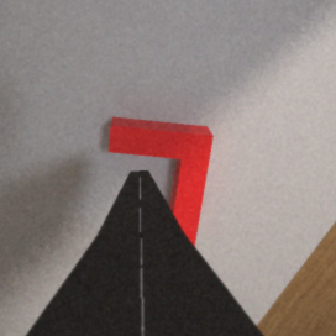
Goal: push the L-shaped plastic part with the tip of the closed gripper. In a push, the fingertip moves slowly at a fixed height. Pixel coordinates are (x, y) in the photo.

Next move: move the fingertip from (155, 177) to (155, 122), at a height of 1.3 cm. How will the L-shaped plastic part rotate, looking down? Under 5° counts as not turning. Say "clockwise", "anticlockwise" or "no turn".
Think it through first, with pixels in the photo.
In the photo, it goes mostly up.
The center of mass is at (173, 168).
The push's line passes left of the center of mass.
Pushing up, left of the center of mass, turns it clockwise.
Answer: clockwise
